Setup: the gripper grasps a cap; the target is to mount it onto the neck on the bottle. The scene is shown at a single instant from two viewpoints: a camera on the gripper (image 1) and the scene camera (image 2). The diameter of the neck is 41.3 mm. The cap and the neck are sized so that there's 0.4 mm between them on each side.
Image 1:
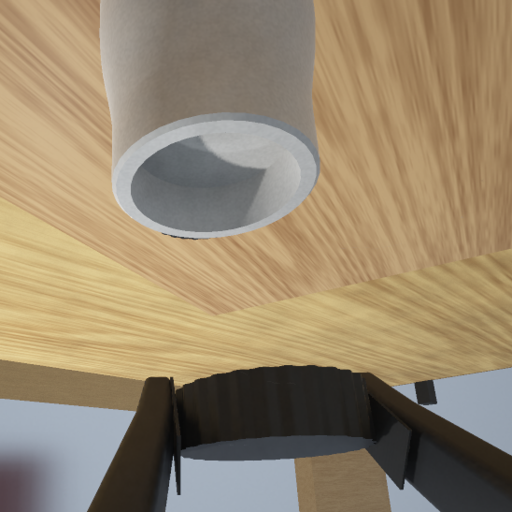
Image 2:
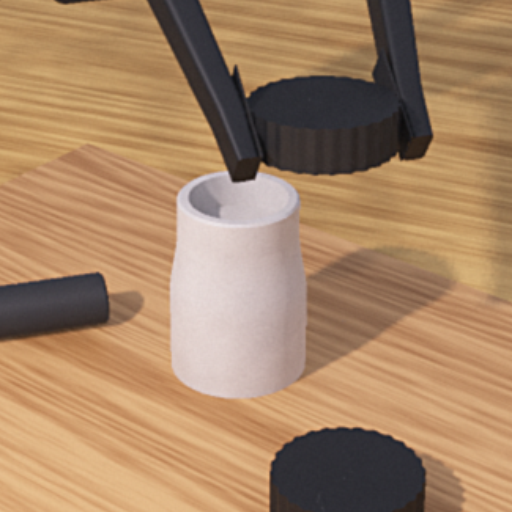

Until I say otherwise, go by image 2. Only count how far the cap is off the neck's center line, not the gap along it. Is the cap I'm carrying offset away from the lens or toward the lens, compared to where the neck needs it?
It's offset toward the lens.
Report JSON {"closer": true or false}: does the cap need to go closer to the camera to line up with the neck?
{"closer": false}
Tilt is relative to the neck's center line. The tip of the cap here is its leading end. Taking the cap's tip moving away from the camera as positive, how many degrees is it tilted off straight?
-3.4°
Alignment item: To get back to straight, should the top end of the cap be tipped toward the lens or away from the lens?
The top end should be tipped 3.4° toward the lens.
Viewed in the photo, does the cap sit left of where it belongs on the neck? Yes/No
No
